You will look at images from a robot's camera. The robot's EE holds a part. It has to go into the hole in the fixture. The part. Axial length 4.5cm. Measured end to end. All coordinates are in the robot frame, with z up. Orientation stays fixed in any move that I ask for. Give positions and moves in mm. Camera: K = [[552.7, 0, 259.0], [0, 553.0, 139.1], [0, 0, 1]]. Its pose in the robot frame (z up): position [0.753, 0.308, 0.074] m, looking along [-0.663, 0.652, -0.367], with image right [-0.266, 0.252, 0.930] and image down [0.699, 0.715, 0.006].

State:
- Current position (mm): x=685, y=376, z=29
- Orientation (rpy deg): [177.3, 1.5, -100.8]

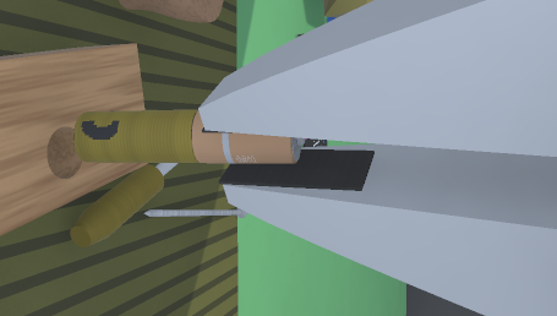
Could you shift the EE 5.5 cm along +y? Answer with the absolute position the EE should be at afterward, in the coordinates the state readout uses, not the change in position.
x=685, y=431, z=29
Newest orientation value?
[177.3, 1.5, -100.8]
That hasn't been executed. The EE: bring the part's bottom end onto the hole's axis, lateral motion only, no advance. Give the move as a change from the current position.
x=1, y=4, z=0
